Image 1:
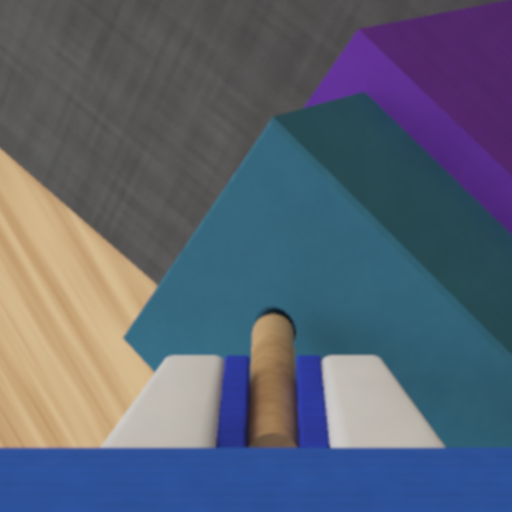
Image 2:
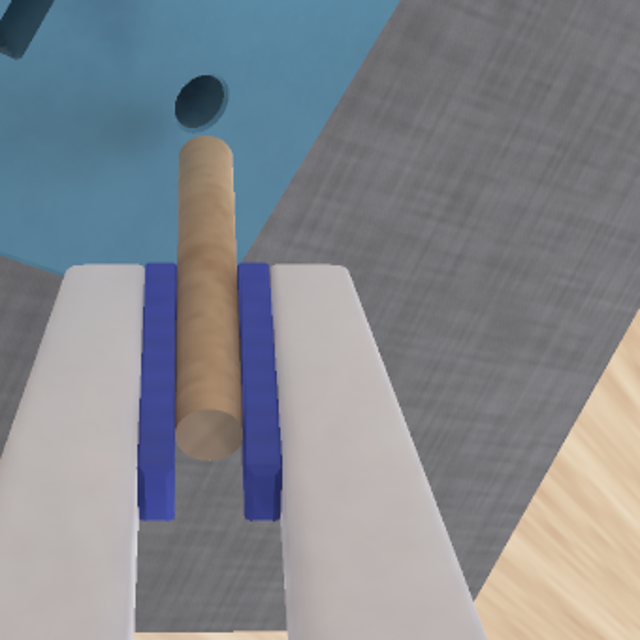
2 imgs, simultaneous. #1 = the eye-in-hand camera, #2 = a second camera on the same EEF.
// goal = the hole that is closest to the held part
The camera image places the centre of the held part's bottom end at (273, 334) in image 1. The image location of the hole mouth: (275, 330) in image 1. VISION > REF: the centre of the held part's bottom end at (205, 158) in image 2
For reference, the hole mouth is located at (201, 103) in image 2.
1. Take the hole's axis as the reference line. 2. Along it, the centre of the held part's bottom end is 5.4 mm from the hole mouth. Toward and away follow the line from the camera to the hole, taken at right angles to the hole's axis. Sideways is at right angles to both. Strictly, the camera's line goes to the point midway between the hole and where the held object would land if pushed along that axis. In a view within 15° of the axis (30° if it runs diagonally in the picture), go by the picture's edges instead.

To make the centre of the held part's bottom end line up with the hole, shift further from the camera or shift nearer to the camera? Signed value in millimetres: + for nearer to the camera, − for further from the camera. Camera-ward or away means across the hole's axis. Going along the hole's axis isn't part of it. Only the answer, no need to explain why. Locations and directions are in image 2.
-1
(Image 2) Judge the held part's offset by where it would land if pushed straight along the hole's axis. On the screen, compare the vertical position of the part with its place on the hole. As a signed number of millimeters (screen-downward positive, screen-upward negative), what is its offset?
+3 mm
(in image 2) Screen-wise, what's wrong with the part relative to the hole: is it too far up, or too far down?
It's too far down on the screen.
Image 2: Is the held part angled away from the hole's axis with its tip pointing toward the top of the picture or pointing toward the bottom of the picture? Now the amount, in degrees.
up, 24.0 degrees
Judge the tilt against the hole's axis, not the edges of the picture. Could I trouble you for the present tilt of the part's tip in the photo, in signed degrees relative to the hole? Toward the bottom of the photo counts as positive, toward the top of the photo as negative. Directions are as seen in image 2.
-24.0°
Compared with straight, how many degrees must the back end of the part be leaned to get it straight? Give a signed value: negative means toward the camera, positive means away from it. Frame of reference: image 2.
+22.5°
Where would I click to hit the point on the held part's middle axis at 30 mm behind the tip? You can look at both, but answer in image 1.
(273, 443)
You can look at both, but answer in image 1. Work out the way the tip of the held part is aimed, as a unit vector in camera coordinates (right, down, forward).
[0.00, -0.31, 0.95]
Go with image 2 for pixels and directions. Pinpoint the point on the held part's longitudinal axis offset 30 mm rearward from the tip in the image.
(208, 403)
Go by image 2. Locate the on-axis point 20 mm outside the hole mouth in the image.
(345, 212)
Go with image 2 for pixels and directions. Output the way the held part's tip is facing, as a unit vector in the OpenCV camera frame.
[0.00, -0.54, 0.84]
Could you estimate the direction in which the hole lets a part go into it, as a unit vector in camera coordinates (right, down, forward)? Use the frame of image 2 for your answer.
[-0.54, -0.44, 0.72]
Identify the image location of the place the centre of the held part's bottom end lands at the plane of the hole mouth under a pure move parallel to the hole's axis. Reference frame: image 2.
(170, 130)
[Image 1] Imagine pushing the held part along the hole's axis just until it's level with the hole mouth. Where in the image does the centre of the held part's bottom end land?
(299, 320)
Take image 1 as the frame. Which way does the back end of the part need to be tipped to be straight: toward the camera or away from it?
The back end needs to be tipped away from the camera.
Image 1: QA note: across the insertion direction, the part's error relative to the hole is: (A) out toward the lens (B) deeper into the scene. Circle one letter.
A
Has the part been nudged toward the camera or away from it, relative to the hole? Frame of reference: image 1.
Toward it
